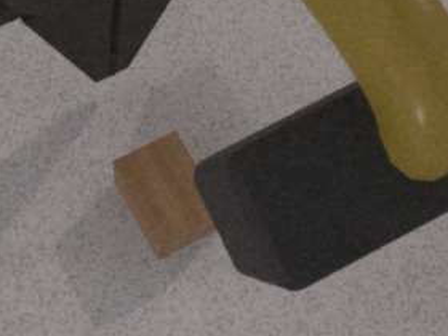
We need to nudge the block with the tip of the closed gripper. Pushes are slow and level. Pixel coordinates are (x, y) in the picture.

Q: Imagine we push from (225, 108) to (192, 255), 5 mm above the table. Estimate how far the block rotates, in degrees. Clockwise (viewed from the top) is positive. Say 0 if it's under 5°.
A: 33
